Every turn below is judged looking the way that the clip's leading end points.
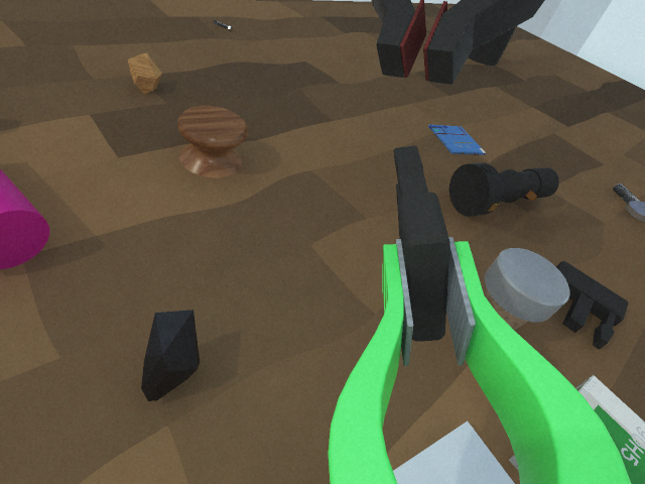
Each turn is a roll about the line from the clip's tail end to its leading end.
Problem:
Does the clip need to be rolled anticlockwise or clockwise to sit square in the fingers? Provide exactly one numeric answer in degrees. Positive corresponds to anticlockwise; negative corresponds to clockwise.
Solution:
-5
